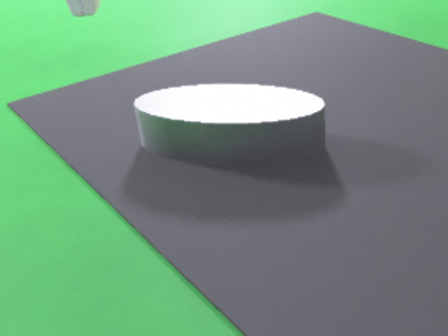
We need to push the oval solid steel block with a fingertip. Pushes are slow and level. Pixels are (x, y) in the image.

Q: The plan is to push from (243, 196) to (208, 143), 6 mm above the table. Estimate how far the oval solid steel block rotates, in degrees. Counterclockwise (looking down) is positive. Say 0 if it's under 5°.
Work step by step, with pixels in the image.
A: In the image, it goes mostly up.
The center of mass is at (230, 123). Projected to the push's height, it's at (231, 132).
The push's line passes left of the center of mass.
Pushing up, left of the center of mass, turns it clockwise.
Answer: -11
